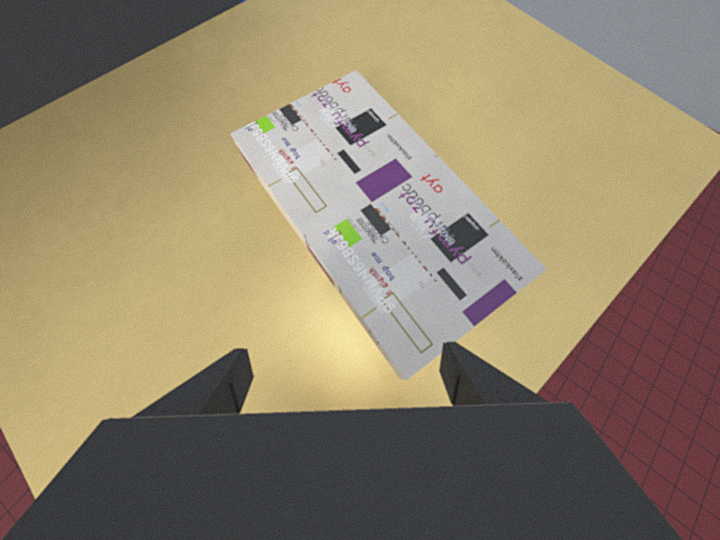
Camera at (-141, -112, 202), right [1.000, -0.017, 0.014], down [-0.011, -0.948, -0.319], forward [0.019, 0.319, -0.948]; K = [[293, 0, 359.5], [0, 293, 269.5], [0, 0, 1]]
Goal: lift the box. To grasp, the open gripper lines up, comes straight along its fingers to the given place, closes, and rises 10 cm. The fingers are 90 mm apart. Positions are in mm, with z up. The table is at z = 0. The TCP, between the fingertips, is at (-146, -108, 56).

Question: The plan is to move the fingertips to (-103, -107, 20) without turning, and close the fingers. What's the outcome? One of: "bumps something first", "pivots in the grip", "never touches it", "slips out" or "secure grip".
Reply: slips out
